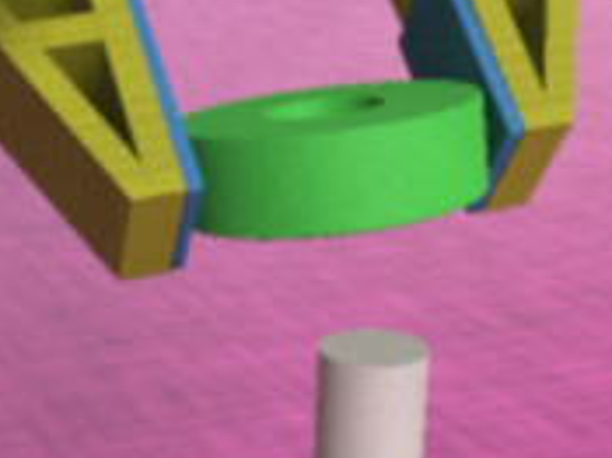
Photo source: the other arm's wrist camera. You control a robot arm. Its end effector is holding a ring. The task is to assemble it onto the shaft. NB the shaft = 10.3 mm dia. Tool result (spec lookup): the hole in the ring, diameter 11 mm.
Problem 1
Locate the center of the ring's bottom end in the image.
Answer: (332, 202)

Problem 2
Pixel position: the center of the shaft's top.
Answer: (373, 347)

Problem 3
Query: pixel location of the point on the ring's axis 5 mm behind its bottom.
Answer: (327, 148)

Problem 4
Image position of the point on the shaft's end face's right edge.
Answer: (428, 350)

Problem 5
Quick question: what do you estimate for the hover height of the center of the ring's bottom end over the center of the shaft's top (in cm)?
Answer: 1.37 cm

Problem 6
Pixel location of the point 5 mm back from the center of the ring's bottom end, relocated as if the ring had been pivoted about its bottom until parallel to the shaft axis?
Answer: (335, 148)

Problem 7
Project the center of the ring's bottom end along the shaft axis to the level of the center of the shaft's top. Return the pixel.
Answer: (326, 345)

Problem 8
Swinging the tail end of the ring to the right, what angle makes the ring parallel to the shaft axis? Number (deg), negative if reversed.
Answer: 8

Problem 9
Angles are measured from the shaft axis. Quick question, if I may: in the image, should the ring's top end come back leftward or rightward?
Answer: It should come back 8° rightward.

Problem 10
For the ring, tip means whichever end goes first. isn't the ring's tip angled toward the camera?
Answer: yes

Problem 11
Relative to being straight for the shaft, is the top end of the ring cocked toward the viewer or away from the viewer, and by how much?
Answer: Away from the viewer, 3°
